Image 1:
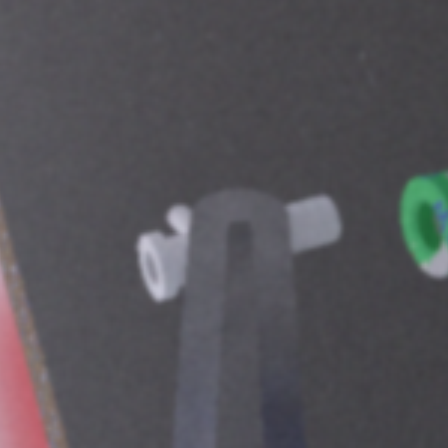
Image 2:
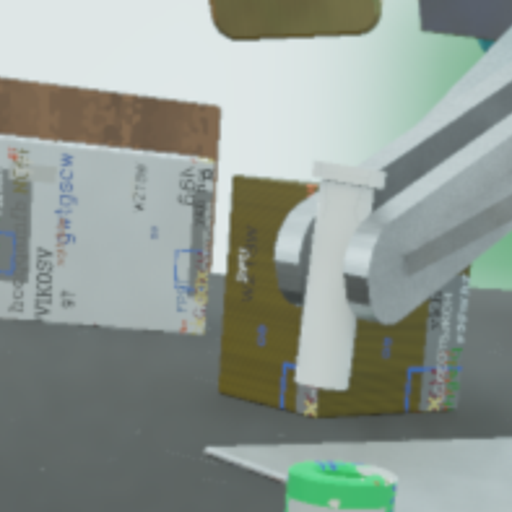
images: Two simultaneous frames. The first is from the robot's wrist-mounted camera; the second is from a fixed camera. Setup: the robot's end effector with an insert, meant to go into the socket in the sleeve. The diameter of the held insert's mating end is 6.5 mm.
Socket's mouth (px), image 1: [426, 227]
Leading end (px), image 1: [328, 218]
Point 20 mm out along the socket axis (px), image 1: [297, 257]
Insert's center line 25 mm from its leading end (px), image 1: [165, 264]
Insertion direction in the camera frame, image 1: [0.93, -0.16, 0.34]
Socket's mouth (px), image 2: [343, 471]
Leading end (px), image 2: [321, 384]
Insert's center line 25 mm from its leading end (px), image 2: [347, 182]
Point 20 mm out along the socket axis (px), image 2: [355, 318]
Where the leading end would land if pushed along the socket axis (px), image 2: [314, 477]
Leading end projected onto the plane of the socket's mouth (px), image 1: [401, 202]

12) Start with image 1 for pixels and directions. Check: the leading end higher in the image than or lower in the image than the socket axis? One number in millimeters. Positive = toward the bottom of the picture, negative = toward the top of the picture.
-4.3

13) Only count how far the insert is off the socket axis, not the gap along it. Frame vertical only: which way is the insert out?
Toward the top

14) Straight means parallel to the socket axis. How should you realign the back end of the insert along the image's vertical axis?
Tilt it up

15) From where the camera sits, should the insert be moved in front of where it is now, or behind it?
in front

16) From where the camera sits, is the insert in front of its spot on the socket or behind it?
behind

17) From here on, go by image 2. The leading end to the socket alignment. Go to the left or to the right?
Right

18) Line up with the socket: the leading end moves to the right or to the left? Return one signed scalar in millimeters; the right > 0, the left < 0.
3.7
